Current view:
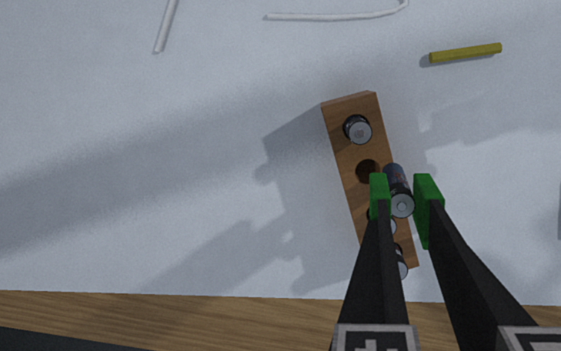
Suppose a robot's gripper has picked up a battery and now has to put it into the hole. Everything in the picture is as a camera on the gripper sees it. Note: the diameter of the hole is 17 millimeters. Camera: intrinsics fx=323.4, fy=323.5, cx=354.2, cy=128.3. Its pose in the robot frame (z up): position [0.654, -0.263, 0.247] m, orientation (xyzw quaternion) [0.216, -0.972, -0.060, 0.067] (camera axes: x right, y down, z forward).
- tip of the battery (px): (392, 172)
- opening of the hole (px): (368, 171)
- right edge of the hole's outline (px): (380, 171)
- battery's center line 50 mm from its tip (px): (401, 205)
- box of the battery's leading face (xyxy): [381, 162, 403, 183]
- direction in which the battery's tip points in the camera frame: [0.03, -0.20, 0.98]
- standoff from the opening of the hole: 1 mm
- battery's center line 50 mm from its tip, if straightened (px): (414, 200)
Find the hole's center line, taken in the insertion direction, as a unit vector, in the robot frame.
[0.00, 0.00, -1.00]
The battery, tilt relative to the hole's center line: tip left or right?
right
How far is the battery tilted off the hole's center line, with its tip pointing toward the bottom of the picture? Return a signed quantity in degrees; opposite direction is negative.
-3
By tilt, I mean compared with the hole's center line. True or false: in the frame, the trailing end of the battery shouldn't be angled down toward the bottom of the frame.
True
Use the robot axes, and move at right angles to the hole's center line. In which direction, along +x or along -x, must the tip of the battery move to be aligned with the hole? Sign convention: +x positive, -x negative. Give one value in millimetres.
15
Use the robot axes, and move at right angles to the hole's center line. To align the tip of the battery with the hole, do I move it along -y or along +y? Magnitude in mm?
+y, 6 mm
